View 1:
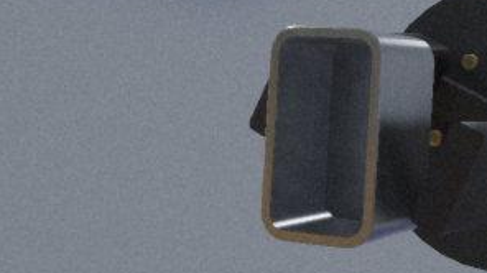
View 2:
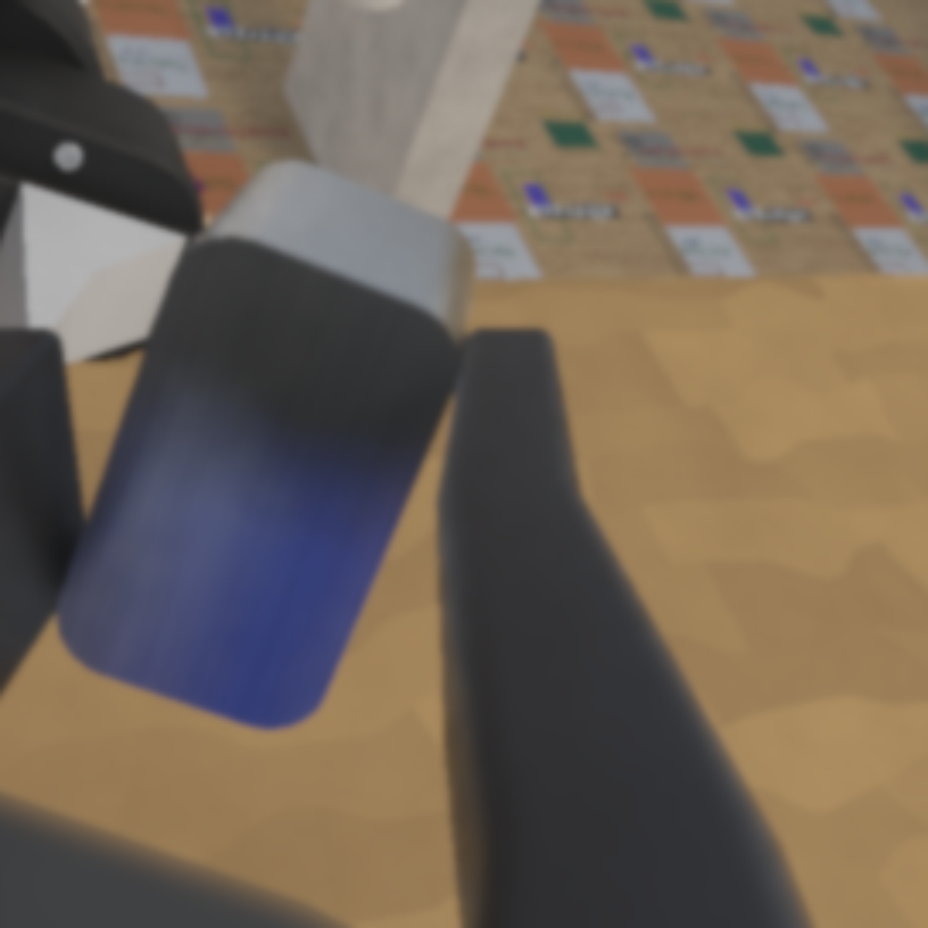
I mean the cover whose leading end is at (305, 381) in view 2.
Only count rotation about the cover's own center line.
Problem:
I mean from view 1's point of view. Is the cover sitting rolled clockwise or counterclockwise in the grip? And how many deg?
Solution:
counterclockwise, 23°
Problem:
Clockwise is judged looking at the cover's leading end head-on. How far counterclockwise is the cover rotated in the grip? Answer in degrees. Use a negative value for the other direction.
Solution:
+23
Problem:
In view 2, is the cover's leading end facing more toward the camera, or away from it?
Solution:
away
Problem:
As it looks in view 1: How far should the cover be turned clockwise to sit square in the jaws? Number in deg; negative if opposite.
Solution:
+23
